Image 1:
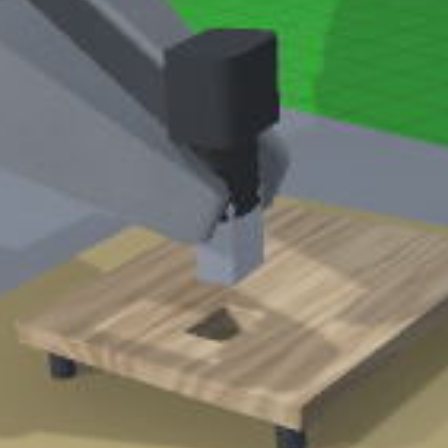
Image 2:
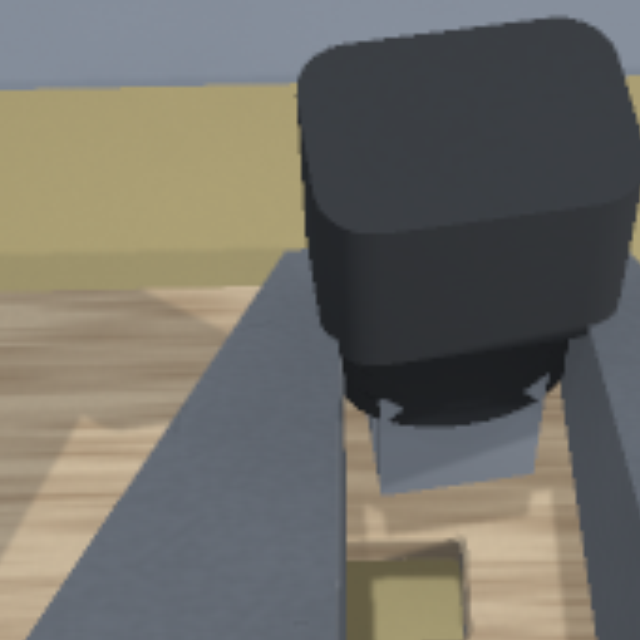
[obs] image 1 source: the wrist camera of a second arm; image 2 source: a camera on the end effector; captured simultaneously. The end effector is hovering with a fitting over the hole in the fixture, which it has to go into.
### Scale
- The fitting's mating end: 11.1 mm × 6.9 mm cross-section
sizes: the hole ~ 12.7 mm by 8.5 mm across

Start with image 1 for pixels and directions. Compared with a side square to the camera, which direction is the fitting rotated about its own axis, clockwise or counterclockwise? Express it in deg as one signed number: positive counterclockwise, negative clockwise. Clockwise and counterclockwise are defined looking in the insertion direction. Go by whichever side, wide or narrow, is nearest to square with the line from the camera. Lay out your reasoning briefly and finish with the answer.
Across its tip, its midline runs from (214, 269) to (248, 274)
Square to the camera, that would run from (211, 272) to (250, 271)
So it's rolled about 28° clockwise
So: -28
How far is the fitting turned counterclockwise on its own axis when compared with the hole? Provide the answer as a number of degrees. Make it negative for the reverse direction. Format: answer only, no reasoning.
8
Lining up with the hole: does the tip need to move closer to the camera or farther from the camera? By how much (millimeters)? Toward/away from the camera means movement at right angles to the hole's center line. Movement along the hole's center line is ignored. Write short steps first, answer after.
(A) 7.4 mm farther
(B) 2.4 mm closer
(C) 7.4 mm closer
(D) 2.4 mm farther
Image 1: tip at (231, 271), hole at (224, 323)
Image 2: tip at (448, 444), hole at (382, 589)
Let g be the gap along the axis, d the offset away from image 1's camera, and s the offset to the right in image 1
s ≈ 1.6 mm
In image 1 it looks 8.6 mm out along the axis: 0.9 g + 0.43 d = 8.6
In image 2 it looks 4.9 mm across the axis (right is positive): -0.79 d - 0.61 s = 4.9
Solving: g = 13.1 mm, d = -7.4 mm
So: A
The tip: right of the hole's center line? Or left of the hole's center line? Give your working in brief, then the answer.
Tip at (231, 271), hole at (224, 323)
Gap along the axis ≈ 13.0 mm
Pushed straight in, it lands at (234, 341)
Its miss has a component of 9.2 px right
Scale that way ≈ 5.74 px/mm
Offset = 9.2 / 5.74 = 1.6 mm
So: right
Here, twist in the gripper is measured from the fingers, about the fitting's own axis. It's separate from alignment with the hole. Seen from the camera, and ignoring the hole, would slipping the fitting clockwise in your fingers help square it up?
Yes
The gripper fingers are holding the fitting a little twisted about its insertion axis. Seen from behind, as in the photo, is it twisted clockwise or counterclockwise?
Counterclockwise
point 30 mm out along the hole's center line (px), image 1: (216, 163)
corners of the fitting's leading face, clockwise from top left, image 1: (199, 280), (228, 257), (262, 263), (234, 286)
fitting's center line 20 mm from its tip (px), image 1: (226, 159)
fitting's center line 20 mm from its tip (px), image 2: (457, 303)
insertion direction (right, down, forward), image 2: [0.01, 0.55, 0.83]
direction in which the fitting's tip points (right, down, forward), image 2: [0.01, 0.55, 0.83]
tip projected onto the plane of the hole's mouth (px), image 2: (444, 519)
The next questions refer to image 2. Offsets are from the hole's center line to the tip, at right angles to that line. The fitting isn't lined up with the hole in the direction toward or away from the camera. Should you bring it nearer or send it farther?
Nearer
